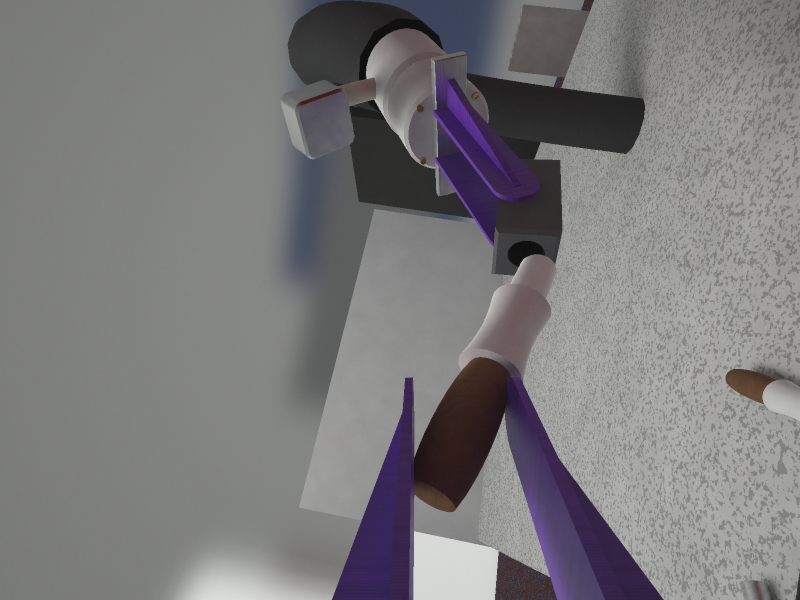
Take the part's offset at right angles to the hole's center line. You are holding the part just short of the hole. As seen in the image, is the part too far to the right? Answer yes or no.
Yes
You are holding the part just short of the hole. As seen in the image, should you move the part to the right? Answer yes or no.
No
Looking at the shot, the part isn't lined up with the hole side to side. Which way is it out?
Right
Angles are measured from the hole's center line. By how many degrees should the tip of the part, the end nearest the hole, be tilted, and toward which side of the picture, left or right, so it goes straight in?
15° to the left
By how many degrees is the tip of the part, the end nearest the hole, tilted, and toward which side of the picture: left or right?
15° to the right
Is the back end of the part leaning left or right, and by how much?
Left, 15°
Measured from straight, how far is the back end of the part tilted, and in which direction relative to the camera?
4°, toward the camera
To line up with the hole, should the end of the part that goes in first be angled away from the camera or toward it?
toward
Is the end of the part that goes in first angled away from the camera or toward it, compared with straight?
away
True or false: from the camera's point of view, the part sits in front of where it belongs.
True
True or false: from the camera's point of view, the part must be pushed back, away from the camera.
True
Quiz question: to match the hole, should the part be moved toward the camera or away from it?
Away from it
